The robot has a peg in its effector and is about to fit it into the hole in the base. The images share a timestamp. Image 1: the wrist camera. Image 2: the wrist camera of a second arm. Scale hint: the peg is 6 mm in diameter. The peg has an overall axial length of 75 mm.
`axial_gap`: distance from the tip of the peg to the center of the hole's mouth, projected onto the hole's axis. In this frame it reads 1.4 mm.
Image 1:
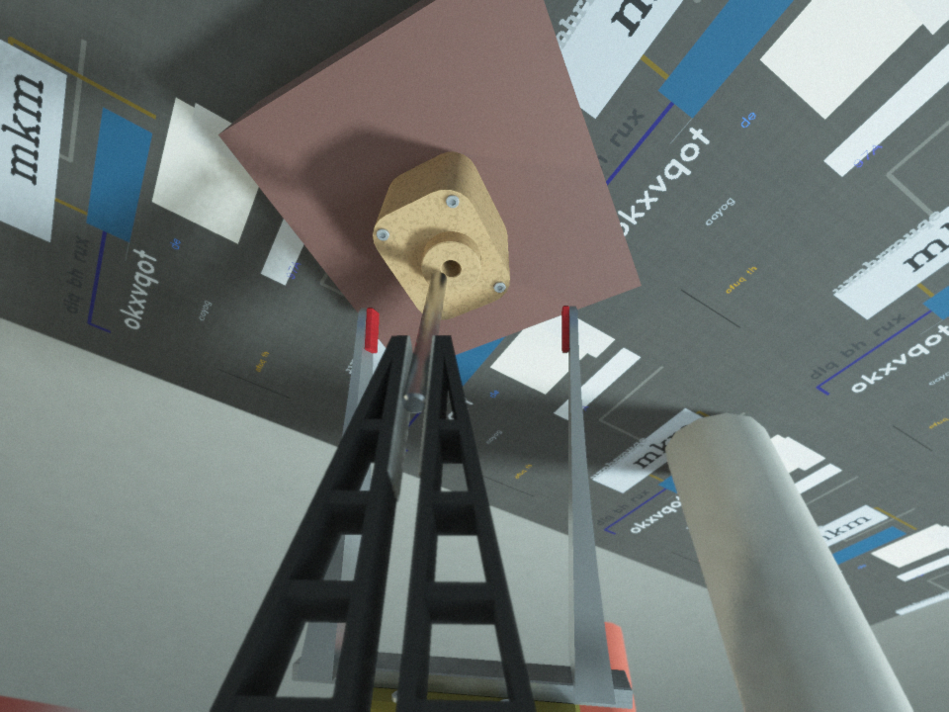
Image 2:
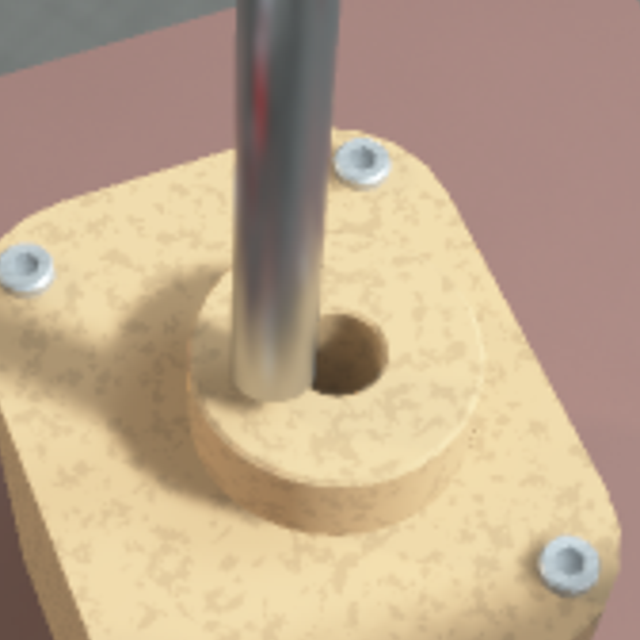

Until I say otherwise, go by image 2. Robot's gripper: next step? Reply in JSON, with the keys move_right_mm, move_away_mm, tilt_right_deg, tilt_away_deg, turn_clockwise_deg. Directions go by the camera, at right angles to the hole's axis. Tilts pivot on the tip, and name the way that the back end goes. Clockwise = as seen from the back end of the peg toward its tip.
{"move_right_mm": 4.4, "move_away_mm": 3.1, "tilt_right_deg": 0, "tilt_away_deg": -9, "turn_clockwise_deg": 0}
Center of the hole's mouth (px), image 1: [450, 269]
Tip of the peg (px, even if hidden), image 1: [439, 278]
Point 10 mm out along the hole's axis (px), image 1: [449, 284]
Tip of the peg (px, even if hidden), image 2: [272, 376]
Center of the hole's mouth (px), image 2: [336, 352]
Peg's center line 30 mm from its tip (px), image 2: [286, 36]
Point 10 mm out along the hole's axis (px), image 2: [342, 271]
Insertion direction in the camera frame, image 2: [-0.03, 0.46, 0.89]
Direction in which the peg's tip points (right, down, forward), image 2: [-0.04, 0.59, 0.81]
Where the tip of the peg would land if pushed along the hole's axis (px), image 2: [272, 386]
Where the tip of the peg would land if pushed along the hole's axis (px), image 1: [439, 276]
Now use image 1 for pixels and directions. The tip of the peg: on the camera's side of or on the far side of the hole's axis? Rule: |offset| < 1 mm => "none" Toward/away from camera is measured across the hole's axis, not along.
Far side
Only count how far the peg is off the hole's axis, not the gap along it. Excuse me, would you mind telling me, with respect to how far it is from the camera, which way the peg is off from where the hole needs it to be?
Too far from the camera
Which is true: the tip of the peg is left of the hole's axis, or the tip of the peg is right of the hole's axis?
Left
